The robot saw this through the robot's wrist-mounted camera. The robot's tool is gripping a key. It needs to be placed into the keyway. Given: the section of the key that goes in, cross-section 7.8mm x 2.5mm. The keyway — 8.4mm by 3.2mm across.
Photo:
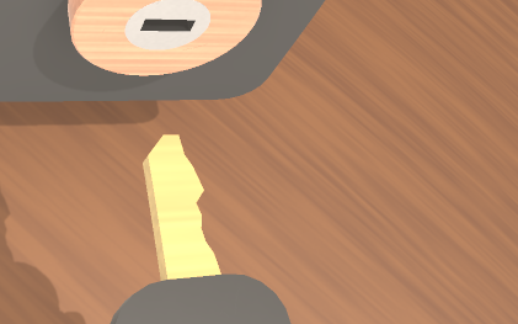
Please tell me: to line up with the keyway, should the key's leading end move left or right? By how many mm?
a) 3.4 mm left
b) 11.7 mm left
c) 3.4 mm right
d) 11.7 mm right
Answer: c
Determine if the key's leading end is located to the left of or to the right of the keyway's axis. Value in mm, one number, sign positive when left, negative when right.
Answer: 3.4
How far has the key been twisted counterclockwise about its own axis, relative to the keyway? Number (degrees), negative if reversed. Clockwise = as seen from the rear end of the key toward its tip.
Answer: -1
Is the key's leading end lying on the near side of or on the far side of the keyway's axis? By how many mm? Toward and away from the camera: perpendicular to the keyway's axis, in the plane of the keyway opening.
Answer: Near side, 1.4 mm
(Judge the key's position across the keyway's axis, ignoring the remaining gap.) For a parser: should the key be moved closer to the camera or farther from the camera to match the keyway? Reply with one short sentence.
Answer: It should be moved farther from the camera.
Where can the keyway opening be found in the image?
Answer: [168, 25]
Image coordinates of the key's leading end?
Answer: [168, 139]
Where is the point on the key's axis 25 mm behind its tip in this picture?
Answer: [198, 314]
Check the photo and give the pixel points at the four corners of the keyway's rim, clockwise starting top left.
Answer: [145, 18], [195, 19], [189, 31], [139, 30]
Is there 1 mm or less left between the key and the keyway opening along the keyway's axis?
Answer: No
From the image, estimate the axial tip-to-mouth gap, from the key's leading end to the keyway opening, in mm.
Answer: 19.7 mm
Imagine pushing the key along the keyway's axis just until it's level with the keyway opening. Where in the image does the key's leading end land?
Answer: [145, 24]
